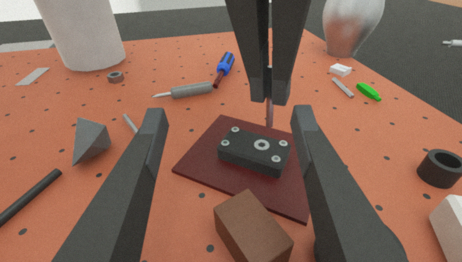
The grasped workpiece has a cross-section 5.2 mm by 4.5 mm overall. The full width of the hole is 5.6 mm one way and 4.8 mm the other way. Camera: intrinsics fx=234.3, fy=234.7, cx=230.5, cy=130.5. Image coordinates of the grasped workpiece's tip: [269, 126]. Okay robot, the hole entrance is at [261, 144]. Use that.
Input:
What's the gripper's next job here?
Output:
Swing the grasped workpiece's top 4° right and 4° towards the camera, pivoting on its tip. Turn it 18° counterclockwise, as seen from its top. Move the grasped workpiece 4.1 mm left and 1.2 mm towards the camera. Then push it straight in.
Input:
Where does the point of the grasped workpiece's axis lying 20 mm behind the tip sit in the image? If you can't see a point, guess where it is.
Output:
[270, 99]
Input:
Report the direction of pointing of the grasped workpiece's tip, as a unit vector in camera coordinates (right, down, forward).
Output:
[0.07, 0.82, 0.56]
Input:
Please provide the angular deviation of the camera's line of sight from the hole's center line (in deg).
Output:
48
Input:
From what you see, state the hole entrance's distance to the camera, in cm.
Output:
16.9 cm
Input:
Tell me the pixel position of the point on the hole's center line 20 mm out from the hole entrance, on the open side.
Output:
[263, 121]
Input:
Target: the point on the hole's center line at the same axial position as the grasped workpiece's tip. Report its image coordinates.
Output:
[263, 126]
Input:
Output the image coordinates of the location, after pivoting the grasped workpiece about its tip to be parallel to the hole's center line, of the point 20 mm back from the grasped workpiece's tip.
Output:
[272, 100]
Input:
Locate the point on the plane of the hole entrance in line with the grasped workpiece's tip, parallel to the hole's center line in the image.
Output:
[267, 143]
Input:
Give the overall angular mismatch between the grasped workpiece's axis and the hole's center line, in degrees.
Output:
5
